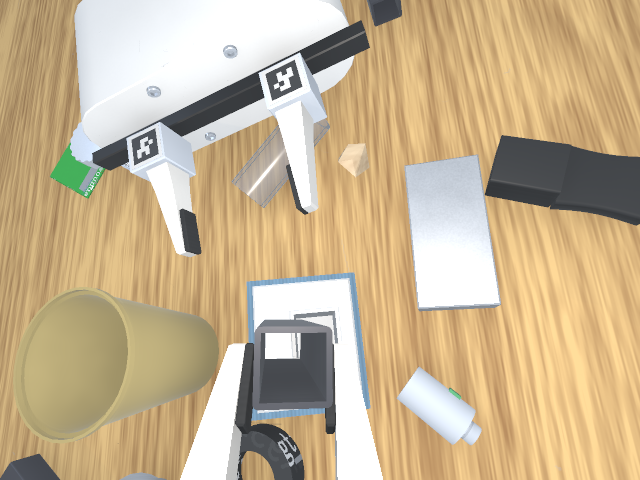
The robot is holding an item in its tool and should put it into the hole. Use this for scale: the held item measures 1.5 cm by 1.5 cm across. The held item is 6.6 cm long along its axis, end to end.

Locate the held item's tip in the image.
[282, 340]
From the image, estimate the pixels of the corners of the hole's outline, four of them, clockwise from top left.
[293, 314], [334, 310], [339, 353], [296, 357]
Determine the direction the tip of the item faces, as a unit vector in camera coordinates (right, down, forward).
[-0.13, 0.19, 0.97]
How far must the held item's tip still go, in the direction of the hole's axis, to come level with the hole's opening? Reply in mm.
Hard to tell from nearly end-on: about 0 to 7 mm. A look from the side would help.
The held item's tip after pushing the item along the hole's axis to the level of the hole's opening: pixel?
[283, 340]
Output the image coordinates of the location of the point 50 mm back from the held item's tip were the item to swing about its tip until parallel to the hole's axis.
[266, 335]
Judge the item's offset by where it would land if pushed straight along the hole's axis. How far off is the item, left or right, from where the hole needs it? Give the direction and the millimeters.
12 mm left
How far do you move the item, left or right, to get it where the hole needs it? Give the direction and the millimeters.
12 mm right
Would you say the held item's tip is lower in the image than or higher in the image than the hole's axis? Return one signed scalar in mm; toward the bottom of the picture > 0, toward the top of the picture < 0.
2
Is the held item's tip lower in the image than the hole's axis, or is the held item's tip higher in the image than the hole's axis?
Lower
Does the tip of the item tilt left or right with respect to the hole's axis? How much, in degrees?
Left, 6°
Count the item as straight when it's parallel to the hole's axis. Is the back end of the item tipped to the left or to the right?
right
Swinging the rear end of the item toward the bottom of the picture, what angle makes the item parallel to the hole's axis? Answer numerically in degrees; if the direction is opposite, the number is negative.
-5
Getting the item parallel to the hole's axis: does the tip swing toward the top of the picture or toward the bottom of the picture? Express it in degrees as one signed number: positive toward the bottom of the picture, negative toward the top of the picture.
5
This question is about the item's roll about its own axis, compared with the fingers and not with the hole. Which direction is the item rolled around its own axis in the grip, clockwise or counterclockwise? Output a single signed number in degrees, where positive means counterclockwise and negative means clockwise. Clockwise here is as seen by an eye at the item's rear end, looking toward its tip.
0
